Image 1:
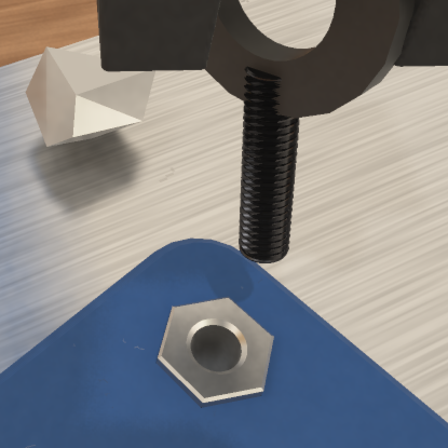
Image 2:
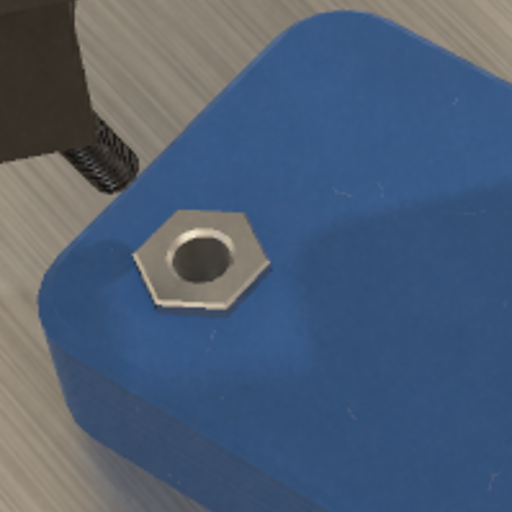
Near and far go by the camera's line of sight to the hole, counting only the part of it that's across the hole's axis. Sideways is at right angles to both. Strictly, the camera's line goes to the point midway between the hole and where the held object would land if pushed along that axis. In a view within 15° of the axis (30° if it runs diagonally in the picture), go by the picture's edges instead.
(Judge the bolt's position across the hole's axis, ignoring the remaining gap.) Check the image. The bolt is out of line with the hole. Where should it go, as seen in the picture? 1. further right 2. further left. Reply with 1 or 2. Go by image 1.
2
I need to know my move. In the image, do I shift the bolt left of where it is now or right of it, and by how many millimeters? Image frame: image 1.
Left of it, 1.0 mm
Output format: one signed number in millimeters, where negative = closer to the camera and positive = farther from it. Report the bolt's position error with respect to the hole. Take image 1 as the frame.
8.3
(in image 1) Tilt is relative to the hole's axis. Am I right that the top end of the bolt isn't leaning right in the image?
Yes
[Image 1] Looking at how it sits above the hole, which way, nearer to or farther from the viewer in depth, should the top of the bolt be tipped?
Toward the viewer
